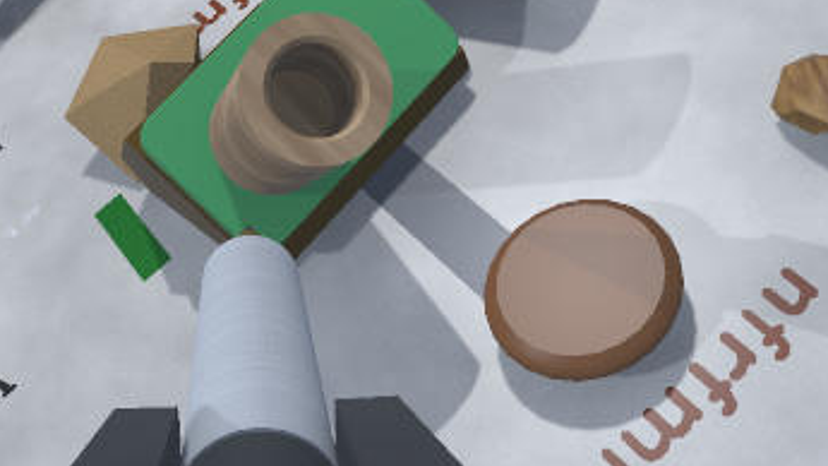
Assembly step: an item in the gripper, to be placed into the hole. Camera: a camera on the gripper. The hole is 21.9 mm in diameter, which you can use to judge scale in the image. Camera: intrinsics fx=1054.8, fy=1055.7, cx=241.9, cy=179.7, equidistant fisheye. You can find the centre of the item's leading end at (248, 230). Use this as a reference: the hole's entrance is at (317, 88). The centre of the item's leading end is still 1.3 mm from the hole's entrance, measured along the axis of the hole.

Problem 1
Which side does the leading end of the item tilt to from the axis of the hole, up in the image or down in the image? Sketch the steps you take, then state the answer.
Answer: Leading end at (248, 230)
50 mm back along its center line: (251, 297)
If it were straight, that would be at (290, 210)
The difference has a component of 86.7 px down in the image
At about 5.93 px/mm, that's 86.7 / 5.93 = 14.6 mm
Its tail end leans asin(14.6 / 50) = 17° that way, so its leading end points up in the image
Answer: Up

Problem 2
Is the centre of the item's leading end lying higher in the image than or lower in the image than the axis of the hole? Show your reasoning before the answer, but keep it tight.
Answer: Leading end at (248, 230), hole at (317, 88)
Gap along the axis ≈ 1.3 mm
Pushed straight in, it lands at (247, 230)
Its miss has a component of 143.4 px down in the image
Scale that way ≈ 4.53 px/mm
Offset = 143.4 / 4.53 = 31.7 mm
Answer: Lower

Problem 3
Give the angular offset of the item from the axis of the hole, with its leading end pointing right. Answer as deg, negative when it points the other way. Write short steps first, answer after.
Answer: Leading end at (248, 230)
50 mm back along its center line: (251, 297)
If it were straight, that would be at (290, 210)
The difference has a component of 36.5 px left
At about 5.85 px/mm, that's 36.5 / 5.85 = 6.2 mm
Its tail end leans asin(6.2 / 50) = 7° that way, so its leading end points right
Answer: 7

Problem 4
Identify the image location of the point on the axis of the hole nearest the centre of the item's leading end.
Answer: (318, 87)
